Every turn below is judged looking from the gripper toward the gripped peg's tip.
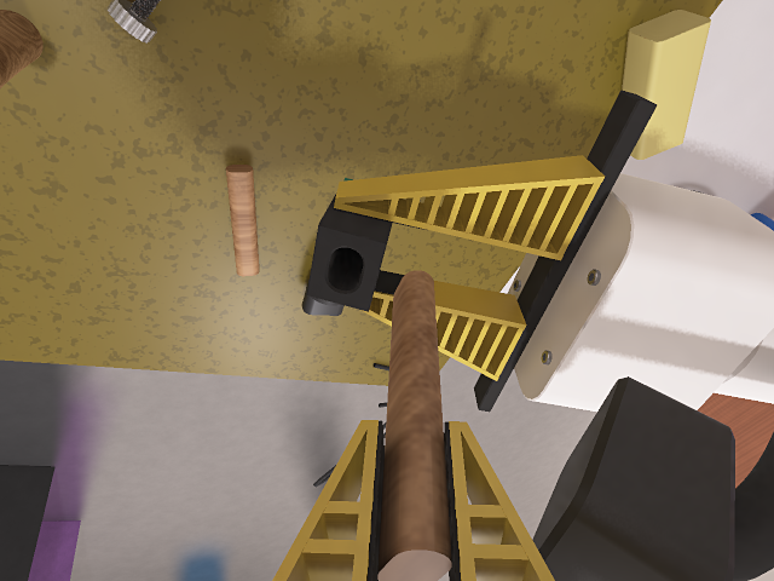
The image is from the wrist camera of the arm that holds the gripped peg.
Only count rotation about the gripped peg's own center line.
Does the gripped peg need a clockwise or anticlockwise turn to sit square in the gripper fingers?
Anticlockwise
